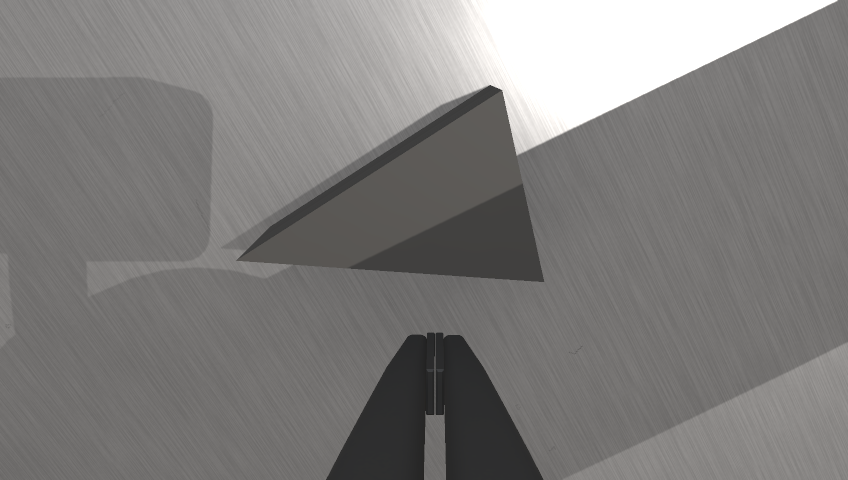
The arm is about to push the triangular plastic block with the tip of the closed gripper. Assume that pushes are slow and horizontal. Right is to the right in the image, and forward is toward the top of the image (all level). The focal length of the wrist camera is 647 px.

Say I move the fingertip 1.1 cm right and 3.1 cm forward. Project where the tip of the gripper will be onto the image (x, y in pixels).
(487, 224)

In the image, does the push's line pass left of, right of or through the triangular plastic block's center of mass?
Right of it

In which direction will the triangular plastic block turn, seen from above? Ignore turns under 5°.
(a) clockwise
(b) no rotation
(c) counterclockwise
c

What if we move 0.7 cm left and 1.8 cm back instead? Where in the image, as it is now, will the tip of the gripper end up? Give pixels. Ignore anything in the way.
(404, 422)

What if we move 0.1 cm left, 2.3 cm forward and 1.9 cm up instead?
(431, 284)
